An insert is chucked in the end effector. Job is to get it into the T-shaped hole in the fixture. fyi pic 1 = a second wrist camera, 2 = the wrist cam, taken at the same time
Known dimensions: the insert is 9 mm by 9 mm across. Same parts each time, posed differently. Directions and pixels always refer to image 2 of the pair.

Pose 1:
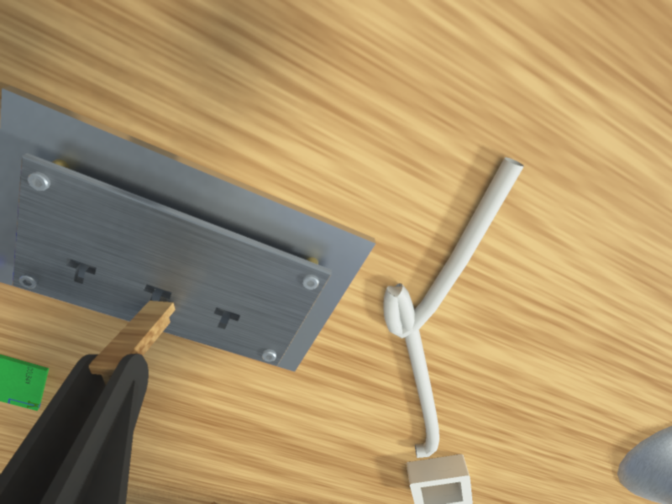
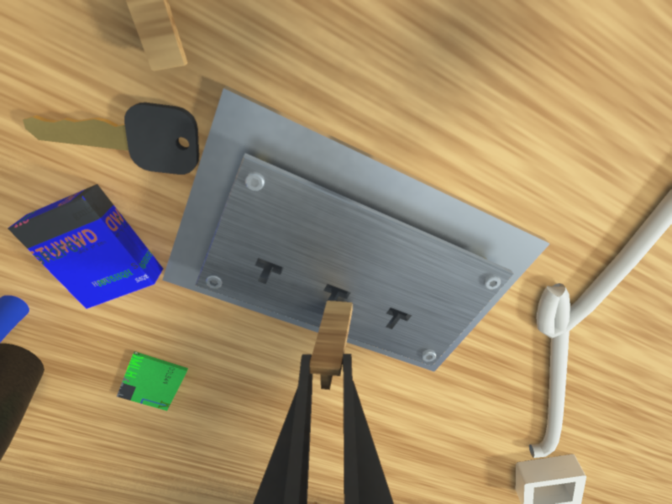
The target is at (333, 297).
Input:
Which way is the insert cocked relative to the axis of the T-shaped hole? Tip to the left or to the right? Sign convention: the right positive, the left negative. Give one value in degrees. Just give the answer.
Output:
9
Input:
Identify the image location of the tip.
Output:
(339, 311)
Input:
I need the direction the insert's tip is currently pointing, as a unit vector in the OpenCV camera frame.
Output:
[0.14, -0.47, 0.87]
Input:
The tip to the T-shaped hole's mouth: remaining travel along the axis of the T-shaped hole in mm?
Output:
1.2 mm

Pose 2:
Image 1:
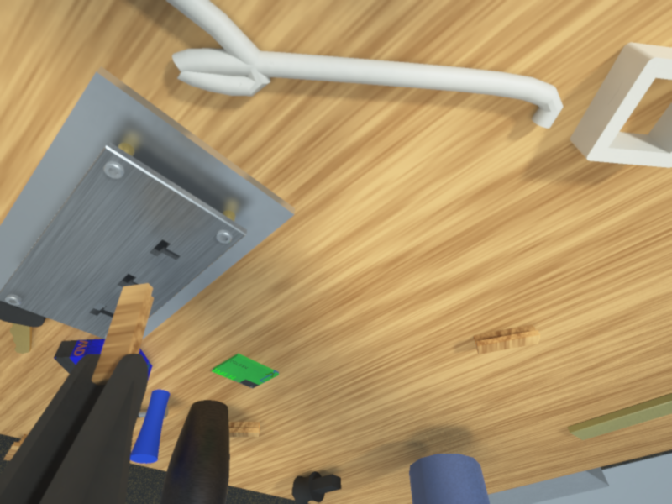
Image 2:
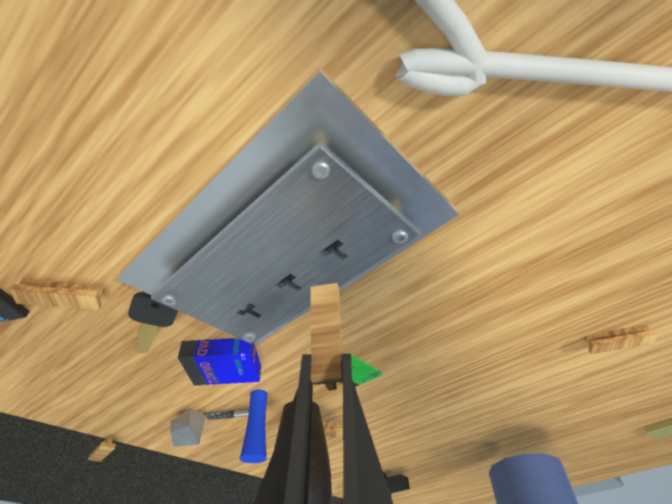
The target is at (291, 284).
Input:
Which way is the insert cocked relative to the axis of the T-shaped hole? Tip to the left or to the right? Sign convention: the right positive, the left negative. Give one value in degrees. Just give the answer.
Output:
0
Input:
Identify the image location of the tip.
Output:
(326, 291)
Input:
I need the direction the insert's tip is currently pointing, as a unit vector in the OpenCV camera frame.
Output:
[-0.04, -0.79, 0.62]
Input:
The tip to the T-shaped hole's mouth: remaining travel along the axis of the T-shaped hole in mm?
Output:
17.0 mm
